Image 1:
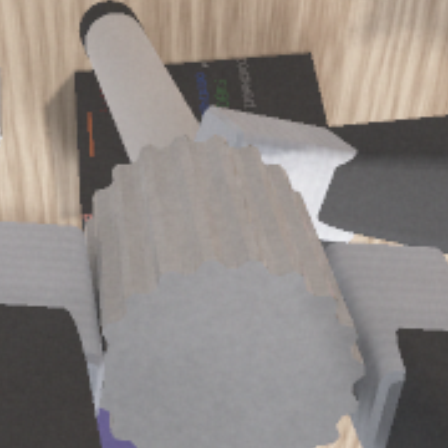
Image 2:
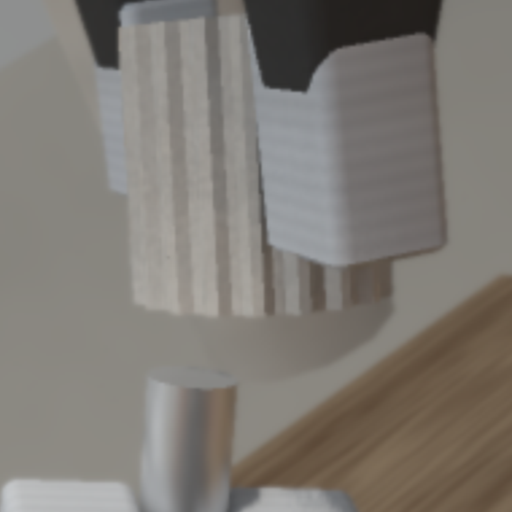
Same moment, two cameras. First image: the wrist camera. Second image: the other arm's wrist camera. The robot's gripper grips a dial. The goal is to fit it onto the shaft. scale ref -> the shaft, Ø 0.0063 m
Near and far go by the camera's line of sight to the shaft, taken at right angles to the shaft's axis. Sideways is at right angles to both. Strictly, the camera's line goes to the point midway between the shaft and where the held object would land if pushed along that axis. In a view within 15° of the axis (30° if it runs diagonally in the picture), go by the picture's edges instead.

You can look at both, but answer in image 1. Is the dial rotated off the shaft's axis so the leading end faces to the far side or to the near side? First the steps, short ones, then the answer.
Leading end at x=195, y=234
20 mm back along its center line: x=225, y=369
If it were straight, that would be at x=248, y=348
The difference has a component of 11.6 px to the far side
At about 12.6 px/mm, that's 11.6 / 12.6 = 0.9 mm
Its rear end leans asin(0.9 / 20) = 3° that way, so its leading end points to the near side
So: Near side

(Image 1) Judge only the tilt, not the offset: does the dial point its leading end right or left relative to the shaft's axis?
Right

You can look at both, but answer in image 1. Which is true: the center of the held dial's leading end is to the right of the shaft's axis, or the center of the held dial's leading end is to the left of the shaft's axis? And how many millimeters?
Left, 1.2 mm

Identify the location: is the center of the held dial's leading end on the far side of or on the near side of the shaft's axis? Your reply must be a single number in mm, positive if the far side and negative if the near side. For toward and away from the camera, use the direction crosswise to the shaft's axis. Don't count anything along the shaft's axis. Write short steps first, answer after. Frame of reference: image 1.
Image 1: leading end at x=195, y=234, shaft at x=242, y=299
Image 2: leading end at x=260, y=294, shaft at x=192, y=377
Let g be the gap along the axis, d the offset away from image 1's camera, and s the offset to the right in image 1
s ≈ -1.2 mm
In image 1 it looks -6.4 mm out along the axis: 0.48 g + 0.87 d + 0.01 s = -6.4
In image 2 it looks 6.7 mm out along the axis: 0.97 g - 0.2 d - 0.14 s = 6.7
Solving: g = 4.7 mm, d = -9.9 mm
So: -9.9
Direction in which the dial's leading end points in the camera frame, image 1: [0.08, -0.34, 0.94]
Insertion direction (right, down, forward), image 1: [0.01, -0.25, 0.97]
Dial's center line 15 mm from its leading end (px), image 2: x=251, y=96
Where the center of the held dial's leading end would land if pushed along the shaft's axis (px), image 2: x=255, y=354
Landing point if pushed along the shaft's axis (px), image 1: x=186, y=214
